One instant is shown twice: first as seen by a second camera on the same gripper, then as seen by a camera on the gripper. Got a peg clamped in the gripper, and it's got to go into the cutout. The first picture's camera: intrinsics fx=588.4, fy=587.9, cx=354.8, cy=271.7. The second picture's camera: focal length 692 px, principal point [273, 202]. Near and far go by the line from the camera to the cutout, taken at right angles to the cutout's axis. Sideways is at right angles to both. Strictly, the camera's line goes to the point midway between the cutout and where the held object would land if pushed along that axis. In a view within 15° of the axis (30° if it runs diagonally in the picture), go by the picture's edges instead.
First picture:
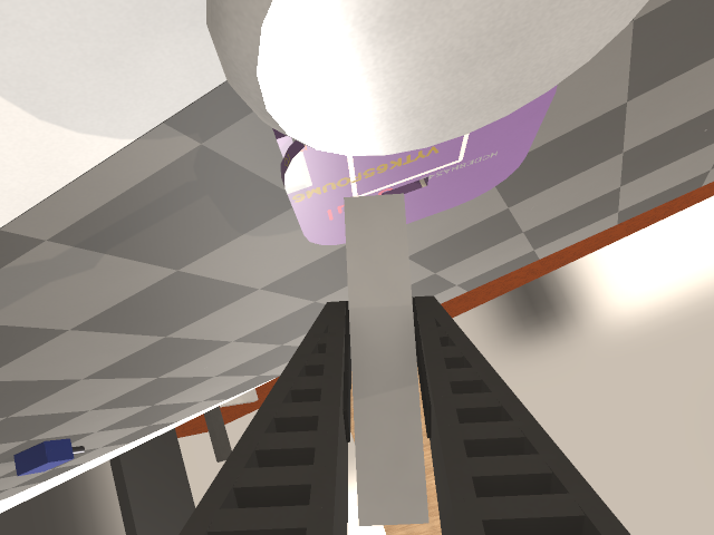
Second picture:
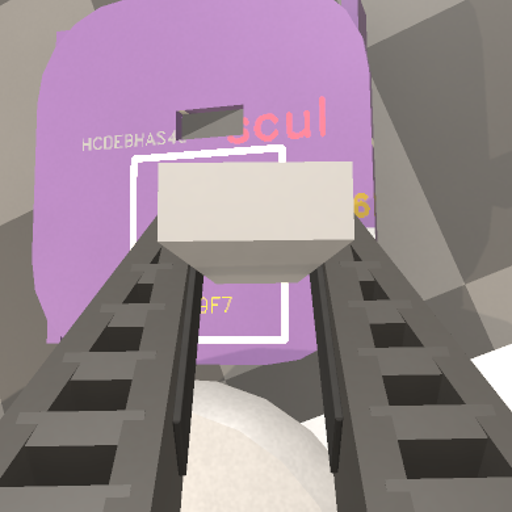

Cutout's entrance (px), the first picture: [405, 189]
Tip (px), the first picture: [374, 200]
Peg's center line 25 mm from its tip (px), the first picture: [381, 313]
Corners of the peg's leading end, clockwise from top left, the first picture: [343, 197], [404, 193], [403, 202], [345, 206]
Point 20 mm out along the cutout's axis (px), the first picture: [433, 255]
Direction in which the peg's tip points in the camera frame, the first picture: [-0.05, -0.96, 0.28]
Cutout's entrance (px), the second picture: [209, 122]
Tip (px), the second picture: [256, 266]
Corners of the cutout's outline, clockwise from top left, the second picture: [176, 110], [243, 104], [243, 134], [176, 140]
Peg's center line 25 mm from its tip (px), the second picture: [256, 253]
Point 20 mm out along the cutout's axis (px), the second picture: [163, 91]
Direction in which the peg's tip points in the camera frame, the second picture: [-0.02, 0.16, 0.99]
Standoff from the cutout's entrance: 11 mm
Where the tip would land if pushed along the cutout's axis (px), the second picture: [276, 269]
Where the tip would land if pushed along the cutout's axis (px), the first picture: [356, 155]
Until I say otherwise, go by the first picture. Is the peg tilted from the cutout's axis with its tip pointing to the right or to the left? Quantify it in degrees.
17.1° right
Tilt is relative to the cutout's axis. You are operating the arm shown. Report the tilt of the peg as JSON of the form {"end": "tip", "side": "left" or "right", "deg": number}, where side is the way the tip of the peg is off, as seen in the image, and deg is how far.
{"end": "tip", "side": "right", "deg": 17.1}
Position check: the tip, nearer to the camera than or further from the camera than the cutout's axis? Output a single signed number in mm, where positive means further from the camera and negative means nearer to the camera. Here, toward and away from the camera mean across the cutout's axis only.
-29
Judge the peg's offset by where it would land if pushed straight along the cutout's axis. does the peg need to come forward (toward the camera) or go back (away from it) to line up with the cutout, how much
back, 29 mm
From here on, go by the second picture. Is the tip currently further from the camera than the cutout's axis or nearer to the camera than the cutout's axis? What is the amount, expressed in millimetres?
23 mm nearer
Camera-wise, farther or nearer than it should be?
Nearer
